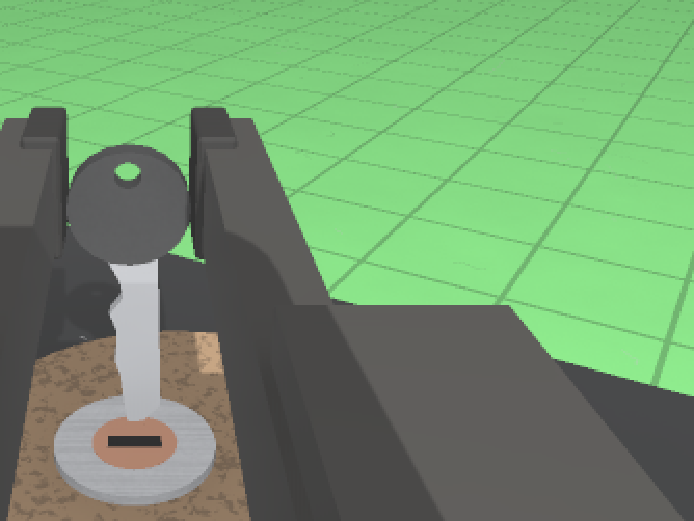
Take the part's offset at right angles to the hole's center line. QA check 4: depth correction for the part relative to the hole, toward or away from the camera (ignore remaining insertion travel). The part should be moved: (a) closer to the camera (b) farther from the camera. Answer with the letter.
b
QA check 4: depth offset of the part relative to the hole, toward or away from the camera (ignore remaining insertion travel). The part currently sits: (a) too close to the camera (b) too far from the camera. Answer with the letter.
a
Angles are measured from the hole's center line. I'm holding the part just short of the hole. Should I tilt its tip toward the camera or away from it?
Toward the camera.
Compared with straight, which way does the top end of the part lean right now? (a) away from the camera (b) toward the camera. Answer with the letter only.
b
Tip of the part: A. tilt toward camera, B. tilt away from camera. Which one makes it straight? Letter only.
A
